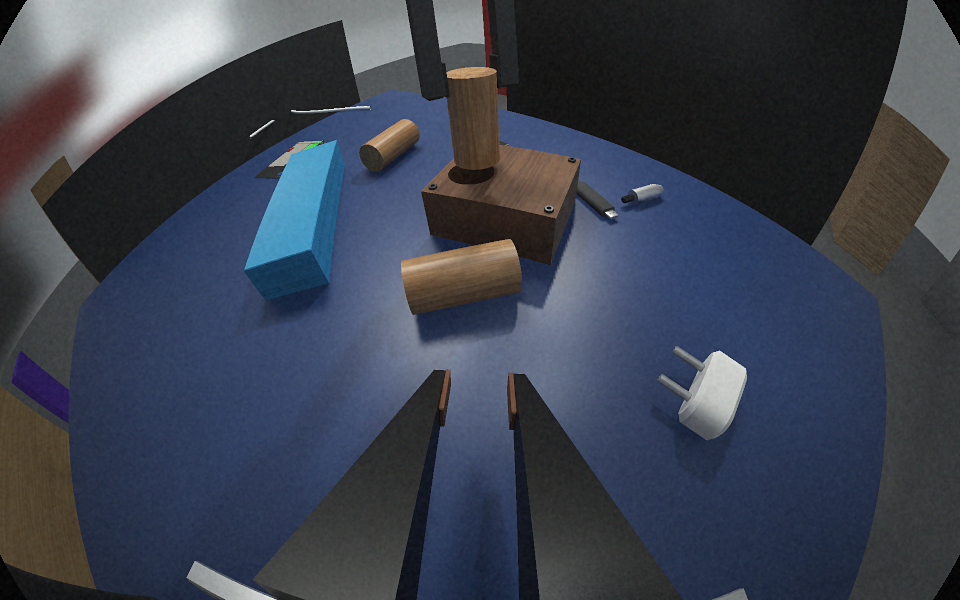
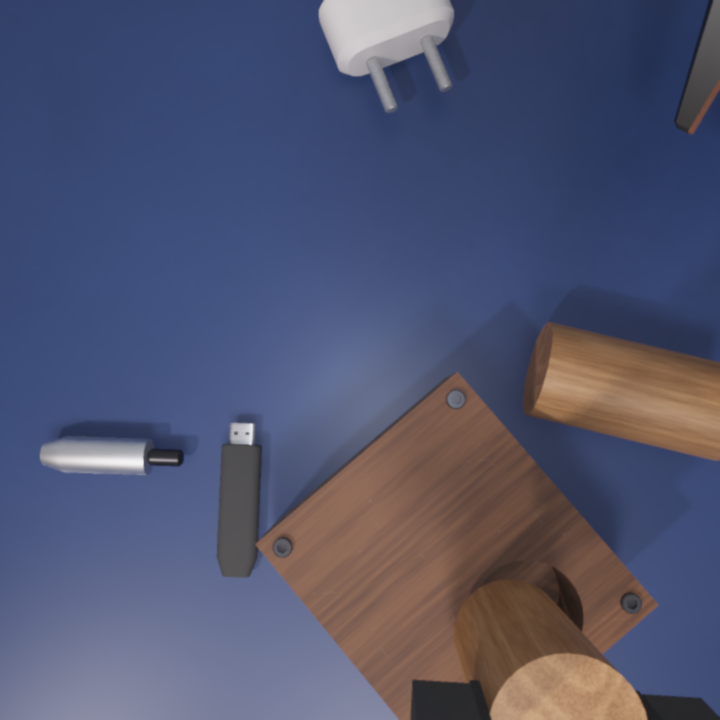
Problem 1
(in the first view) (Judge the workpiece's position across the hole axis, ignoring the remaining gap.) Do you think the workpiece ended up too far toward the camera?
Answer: No

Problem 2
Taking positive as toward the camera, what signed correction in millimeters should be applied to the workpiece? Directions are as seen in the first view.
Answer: +5.5 mm

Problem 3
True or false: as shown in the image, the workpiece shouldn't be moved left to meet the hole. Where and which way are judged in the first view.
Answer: False
